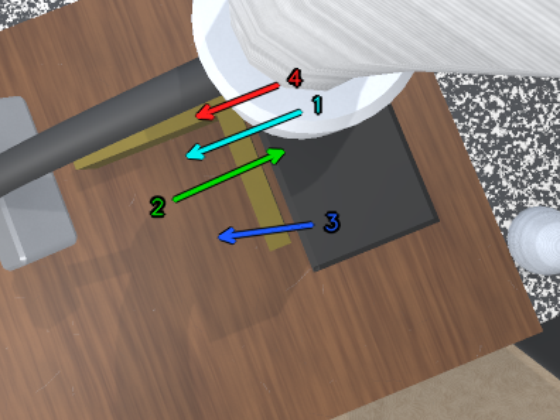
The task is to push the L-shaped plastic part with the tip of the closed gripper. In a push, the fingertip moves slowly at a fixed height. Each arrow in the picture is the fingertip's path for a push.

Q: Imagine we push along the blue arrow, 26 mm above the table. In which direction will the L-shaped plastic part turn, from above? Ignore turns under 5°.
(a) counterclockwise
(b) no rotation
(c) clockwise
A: c
